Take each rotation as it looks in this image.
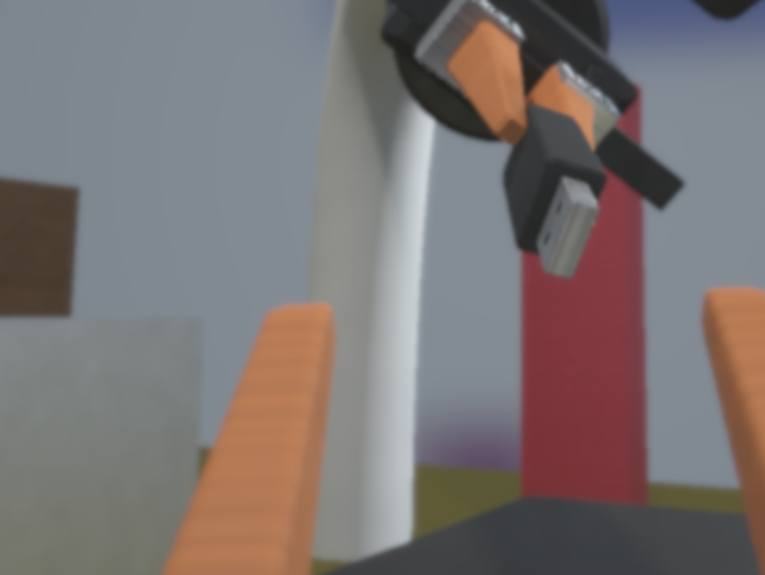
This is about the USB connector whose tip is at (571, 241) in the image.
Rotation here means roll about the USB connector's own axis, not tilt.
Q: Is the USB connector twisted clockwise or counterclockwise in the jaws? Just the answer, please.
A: counterclockwise
